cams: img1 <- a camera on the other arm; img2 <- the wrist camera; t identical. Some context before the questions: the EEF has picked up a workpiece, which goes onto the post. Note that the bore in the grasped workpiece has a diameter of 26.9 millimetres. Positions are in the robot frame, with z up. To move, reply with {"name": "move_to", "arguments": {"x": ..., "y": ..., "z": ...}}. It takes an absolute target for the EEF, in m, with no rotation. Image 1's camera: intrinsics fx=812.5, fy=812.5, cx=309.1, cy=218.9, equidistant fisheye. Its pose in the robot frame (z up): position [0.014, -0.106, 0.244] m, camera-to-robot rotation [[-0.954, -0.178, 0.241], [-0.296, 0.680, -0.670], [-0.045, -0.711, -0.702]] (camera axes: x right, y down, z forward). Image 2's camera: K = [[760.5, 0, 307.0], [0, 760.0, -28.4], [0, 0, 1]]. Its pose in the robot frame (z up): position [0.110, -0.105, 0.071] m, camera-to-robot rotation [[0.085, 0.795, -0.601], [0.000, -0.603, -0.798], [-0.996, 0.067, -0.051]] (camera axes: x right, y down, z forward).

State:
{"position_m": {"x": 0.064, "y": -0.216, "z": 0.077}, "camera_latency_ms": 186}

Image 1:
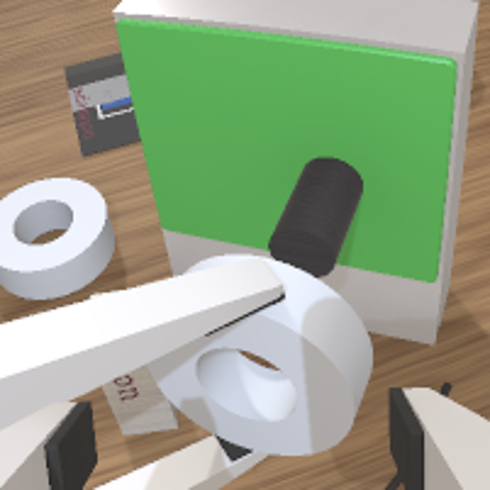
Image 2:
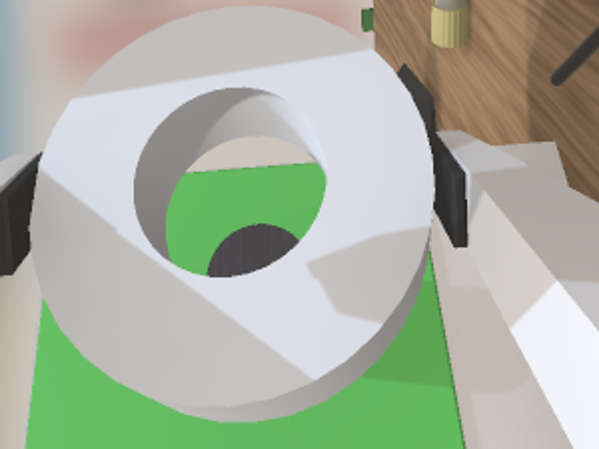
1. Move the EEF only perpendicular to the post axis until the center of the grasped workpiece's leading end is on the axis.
{"name": "move_to", "arguments": {"x": 0.065, "y": -0.216, "z": 0.077}}
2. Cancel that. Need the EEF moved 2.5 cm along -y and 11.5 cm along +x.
{"name": "move_to", "arguments": {"x": 0.179, "y": -0.241, "z": 0.077}}
